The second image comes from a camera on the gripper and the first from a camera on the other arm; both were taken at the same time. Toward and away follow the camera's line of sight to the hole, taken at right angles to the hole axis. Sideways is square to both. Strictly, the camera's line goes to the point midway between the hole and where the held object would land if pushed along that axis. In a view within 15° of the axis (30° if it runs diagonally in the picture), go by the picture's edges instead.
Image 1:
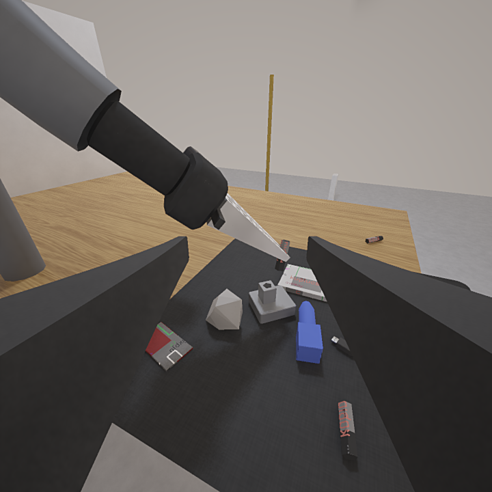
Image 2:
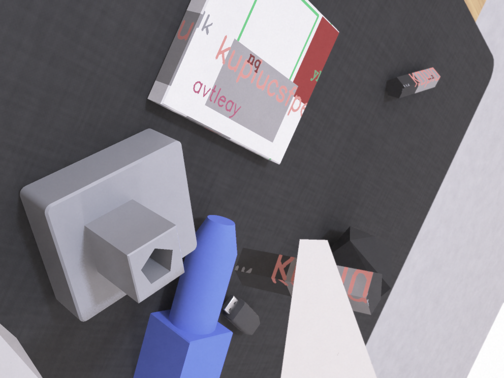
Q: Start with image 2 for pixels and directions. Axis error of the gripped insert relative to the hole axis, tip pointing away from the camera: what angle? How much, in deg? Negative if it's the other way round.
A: -1
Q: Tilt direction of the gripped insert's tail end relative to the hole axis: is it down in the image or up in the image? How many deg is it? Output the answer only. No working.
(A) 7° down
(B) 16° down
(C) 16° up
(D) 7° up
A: C
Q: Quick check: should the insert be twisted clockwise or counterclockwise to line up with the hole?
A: counterclockwise
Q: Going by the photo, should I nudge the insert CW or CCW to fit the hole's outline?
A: Nudge it 4° CCW.
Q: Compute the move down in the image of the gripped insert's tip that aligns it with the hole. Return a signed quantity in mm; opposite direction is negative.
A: 14.0
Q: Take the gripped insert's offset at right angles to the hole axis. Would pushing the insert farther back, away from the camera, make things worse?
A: Yes
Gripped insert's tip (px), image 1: (279, 269)
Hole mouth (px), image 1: (267, 285)
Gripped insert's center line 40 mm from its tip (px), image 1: (286, 241)
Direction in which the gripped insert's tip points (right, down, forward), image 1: [-0.18, 0.94, 0.30]
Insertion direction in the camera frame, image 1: [0.00, 0.86, 0.51]
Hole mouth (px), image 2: (158, 264)
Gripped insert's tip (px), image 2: (246, 265)
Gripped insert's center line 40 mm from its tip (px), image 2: (373, 291)
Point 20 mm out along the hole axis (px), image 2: (201, 294)
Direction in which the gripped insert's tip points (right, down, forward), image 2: [-0.84, -0.10, 0.53]
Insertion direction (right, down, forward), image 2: [-0.71, -0.34, 0.61]
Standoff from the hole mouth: 22.0 mm
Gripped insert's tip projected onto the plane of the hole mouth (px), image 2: (197, 236)
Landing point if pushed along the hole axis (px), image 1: (278, 282)
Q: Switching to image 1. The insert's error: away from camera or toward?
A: Away from the camera.
